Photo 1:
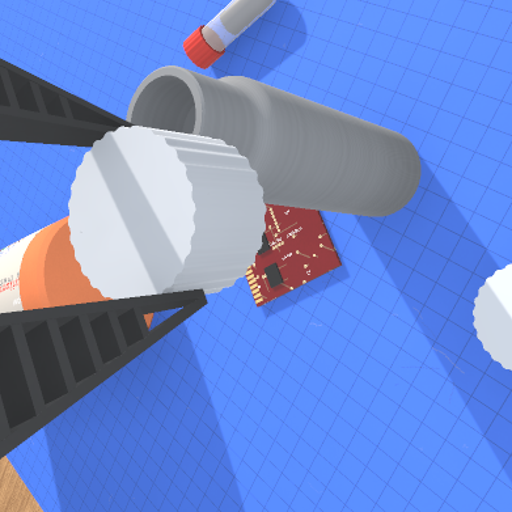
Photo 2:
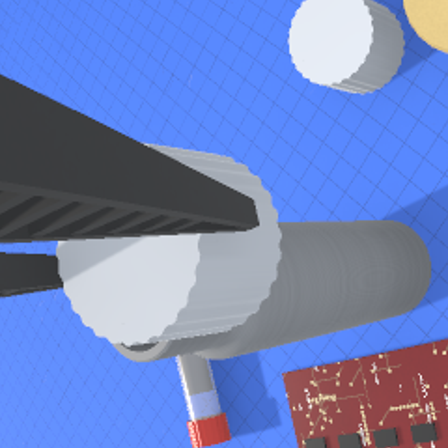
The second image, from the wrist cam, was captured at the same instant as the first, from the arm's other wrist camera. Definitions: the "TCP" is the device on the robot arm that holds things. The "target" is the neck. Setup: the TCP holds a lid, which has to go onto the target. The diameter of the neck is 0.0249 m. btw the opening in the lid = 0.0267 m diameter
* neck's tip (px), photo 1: (161, 121)
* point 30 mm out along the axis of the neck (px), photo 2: (6, 316)
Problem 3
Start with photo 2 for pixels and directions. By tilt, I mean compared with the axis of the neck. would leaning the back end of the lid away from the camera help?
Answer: yes
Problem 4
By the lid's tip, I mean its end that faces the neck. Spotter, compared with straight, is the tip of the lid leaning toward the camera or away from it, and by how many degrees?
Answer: Away from the camera, 4°
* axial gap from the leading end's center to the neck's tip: 0.47 cm
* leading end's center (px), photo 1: (199, 215)
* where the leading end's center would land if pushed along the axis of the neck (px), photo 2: (224, 242)
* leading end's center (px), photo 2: (206, 243)
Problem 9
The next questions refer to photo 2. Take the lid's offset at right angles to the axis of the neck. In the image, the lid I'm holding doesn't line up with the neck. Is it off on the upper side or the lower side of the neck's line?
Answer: upper
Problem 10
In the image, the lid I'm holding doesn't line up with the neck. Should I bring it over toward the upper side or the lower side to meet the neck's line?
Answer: lower
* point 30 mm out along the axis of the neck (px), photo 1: (47, 93)
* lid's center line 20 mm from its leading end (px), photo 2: (122, 243)
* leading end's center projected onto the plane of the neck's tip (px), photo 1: (215, 216)
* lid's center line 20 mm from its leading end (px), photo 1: (127, 215)
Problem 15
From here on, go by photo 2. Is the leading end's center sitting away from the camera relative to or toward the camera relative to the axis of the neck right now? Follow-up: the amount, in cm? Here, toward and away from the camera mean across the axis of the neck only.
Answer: toward, 2.53 cm
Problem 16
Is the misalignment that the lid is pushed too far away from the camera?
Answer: No
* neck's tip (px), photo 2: (133, 301)
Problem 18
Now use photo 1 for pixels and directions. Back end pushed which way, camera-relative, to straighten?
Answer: Away from the camera.
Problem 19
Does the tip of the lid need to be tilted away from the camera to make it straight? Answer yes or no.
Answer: no
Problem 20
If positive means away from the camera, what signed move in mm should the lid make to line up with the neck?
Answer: +20.1 mm
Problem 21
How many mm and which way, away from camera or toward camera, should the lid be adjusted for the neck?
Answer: 20.1 mm away from the camera.
